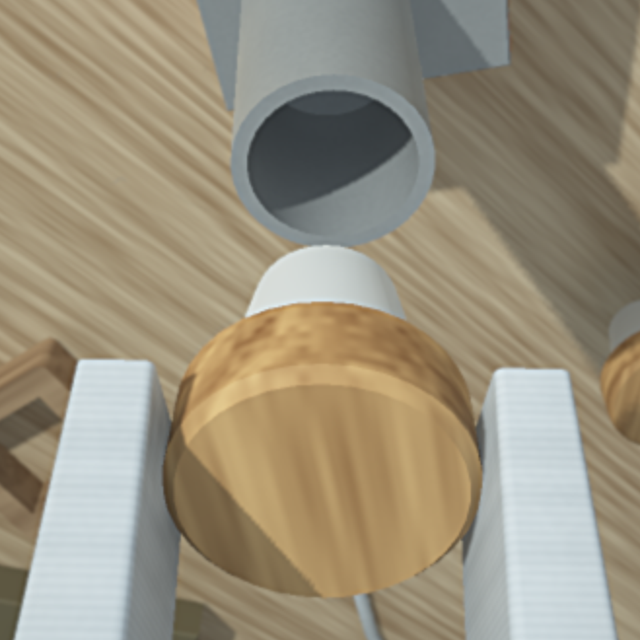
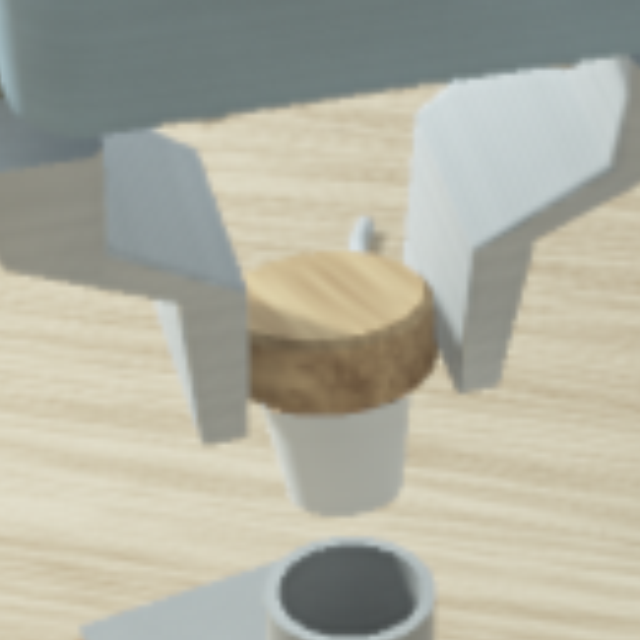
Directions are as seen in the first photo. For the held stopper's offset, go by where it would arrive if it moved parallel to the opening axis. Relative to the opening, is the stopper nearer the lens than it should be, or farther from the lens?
Farther
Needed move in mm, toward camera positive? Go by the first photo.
2.6 mm
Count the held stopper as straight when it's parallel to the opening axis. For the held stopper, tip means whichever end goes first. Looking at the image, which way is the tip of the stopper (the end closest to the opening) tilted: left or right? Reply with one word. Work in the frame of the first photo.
right
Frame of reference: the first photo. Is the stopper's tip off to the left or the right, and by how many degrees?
The right, 1.7°
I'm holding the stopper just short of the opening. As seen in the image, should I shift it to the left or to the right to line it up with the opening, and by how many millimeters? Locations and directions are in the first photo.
To the right, 1.3 mm
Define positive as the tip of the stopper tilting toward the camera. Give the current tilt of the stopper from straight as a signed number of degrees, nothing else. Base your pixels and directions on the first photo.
-8.2
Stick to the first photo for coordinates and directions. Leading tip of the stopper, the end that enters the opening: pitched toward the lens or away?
Away
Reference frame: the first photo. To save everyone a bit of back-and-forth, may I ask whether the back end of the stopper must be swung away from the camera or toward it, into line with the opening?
Away
